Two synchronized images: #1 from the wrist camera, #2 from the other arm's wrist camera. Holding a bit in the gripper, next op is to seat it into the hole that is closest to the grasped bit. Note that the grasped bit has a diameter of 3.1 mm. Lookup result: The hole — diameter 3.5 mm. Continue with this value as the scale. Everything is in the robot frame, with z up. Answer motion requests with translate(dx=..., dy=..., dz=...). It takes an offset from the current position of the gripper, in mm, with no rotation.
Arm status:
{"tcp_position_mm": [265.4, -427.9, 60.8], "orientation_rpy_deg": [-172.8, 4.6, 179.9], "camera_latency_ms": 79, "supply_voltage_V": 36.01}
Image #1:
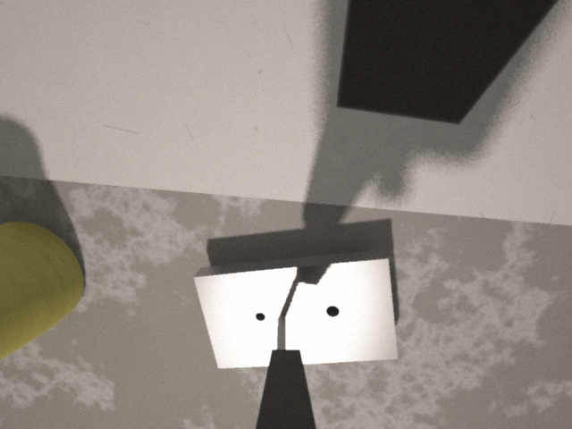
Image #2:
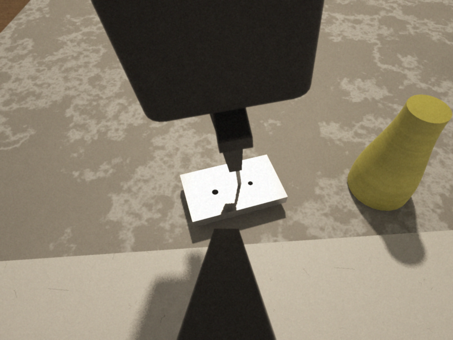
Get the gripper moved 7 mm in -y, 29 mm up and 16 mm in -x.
translate(dx=-16.0, dy=-7.0, dz=29.0)
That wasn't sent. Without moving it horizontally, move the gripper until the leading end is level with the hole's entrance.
translate(dx=0.0, dy=0.0, dz=-0.3)
